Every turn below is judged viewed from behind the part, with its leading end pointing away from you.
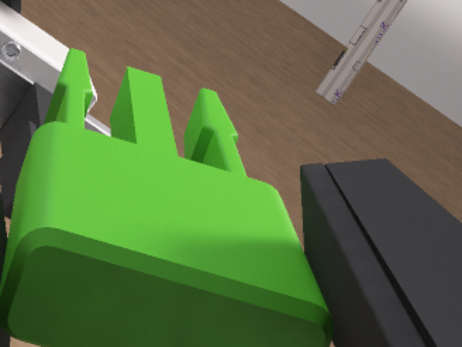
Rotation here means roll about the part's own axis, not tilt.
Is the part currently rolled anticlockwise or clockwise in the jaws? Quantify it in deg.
Clockwise, 23°
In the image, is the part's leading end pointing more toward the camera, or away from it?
Away
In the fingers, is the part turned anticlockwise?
No
